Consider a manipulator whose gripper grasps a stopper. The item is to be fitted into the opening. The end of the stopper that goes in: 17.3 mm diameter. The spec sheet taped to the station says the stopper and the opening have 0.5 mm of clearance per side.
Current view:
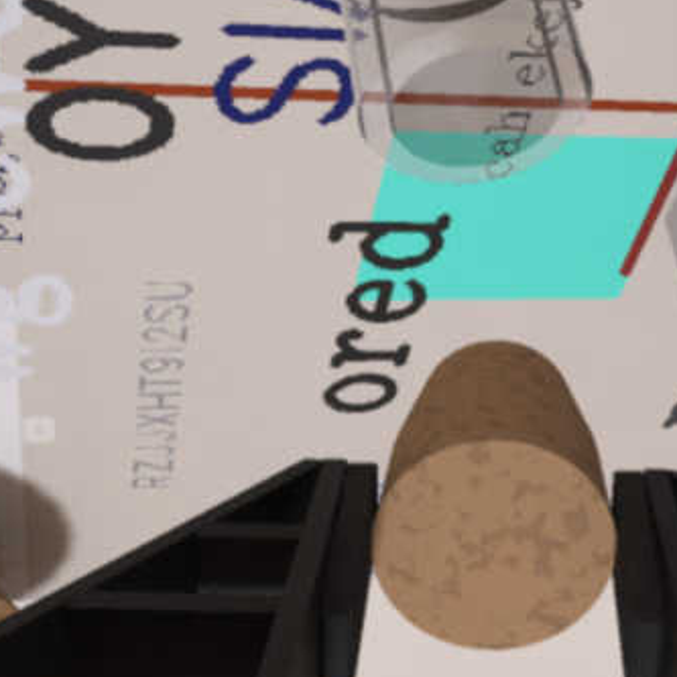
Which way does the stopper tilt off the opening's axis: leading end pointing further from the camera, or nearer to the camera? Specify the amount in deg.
further, 33°
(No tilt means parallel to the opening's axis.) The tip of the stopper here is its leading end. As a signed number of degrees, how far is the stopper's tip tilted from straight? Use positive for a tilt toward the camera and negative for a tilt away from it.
-33°
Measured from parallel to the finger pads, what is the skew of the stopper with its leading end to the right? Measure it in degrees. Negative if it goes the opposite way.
0
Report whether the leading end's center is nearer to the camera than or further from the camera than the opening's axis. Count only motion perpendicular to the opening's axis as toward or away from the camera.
nearer
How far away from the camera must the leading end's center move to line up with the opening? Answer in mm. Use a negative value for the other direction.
1.6
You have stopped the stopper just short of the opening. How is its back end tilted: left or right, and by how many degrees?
Left, 5°
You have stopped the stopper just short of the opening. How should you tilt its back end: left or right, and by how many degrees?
Right, 5°
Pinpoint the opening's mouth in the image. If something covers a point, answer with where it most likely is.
[477, 109]
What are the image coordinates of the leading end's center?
[496, 408]
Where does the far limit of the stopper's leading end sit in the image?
[505, 473]
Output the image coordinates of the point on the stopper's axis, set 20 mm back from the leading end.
[494, 530]
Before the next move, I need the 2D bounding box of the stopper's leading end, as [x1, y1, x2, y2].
[421, 340, 571, 474]
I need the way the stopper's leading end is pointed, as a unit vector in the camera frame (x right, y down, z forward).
[-0.04, -0.37, 0.93]
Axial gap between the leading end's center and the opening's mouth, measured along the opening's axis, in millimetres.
36.3 mm
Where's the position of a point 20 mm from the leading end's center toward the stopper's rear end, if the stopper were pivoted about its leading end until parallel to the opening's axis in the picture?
[537, 619]
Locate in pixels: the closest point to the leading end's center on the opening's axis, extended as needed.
[541, 408]
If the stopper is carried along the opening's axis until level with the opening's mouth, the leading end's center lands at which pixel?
[437, 107]
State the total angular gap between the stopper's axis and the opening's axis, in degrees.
34°
